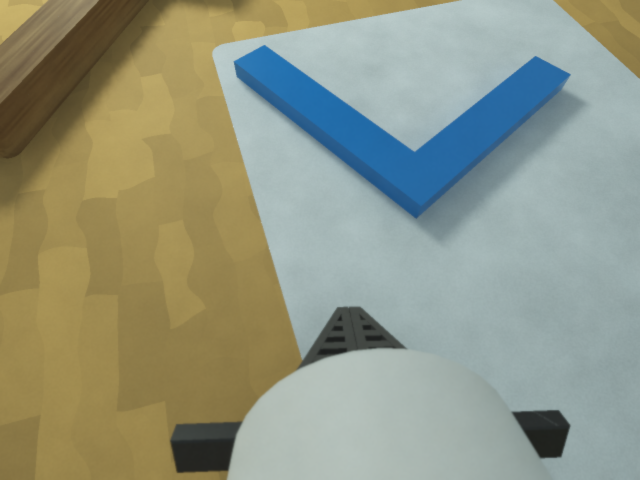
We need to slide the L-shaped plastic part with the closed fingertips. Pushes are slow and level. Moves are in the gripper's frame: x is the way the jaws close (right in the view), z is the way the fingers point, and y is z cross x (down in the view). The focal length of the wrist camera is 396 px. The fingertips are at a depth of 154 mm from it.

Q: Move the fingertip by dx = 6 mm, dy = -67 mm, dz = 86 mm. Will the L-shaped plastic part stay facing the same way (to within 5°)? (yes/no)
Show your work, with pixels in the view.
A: The push goes from (348, 318) to (345, 118).
In the view, it goes mostly up.
The center of mass is at (404, 119).
The push's line passes left of the center of mass.
Pushing up, left of the center of mass, turns it clockwise.
Answer: no

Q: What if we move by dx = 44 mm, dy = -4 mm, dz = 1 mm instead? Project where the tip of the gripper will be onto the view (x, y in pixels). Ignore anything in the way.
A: (459, 305)
